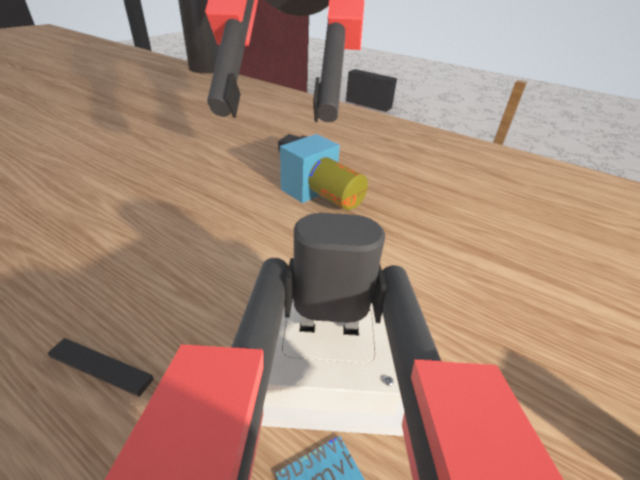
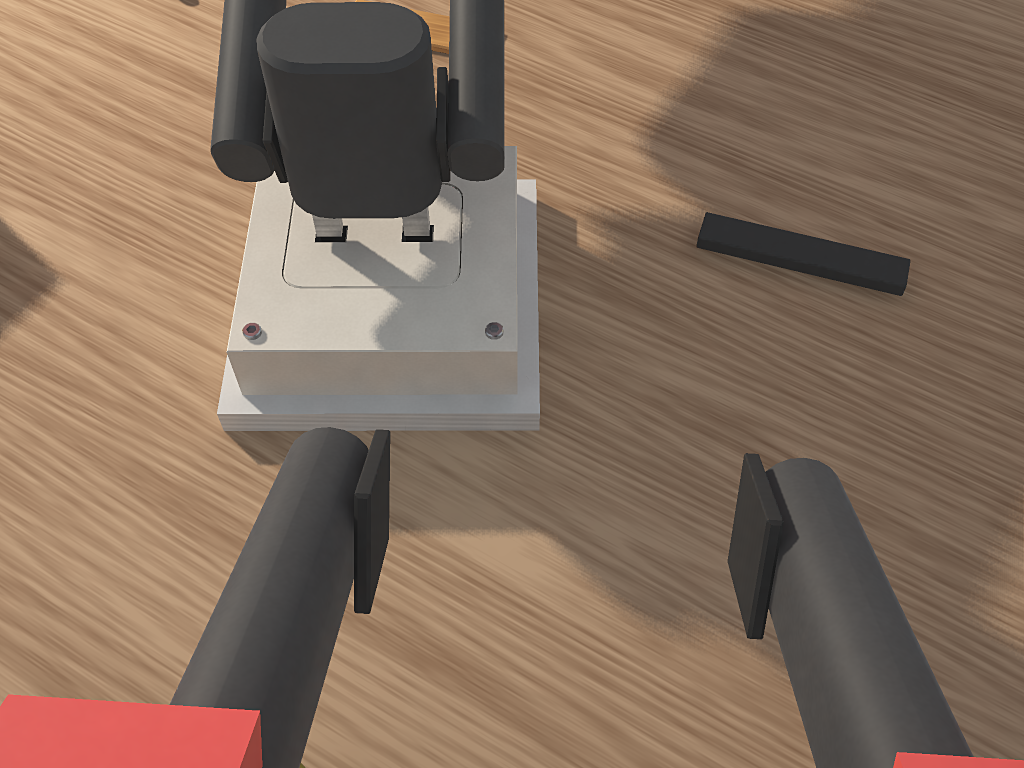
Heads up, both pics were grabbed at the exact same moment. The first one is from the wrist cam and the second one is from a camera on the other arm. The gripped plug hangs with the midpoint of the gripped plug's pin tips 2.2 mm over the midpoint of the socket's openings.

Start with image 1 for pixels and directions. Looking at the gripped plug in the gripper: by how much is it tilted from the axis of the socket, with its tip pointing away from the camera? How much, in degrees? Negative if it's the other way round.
1
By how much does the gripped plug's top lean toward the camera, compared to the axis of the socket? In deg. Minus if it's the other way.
1
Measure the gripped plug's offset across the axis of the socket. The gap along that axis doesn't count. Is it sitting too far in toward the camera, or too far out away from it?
Too far out away from it
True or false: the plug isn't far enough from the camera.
False
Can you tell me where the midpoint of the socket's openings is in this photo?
[329, 329]
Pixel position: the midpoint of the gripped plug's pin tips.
[329, 324]
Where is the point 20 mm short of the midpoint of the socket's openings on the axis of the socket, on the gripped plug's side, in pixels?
[332, 302]
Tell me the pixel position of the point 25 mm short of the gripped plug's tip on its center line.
[333, 290]
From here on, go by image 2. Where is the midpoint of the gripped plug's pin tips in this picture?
[373, 231]
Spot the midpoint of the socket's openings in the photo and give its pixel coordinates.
[374, 233]
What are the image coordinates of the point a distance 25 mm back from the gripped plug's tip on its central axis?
[362, 159]
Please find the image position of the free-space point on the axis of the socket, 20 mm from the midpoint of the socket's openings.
[365, 177]
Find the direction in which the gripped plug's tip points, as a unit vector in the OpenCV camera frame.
[0.00, 0.58, 0.82]
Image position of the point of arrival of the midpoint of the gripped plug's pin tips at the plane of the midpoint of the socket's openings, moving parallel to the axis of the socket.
[374, 237]
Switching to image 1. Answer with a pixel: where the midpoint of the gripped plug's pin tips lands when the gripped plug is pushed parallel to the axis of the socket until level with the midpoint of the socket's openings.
[329, 327]
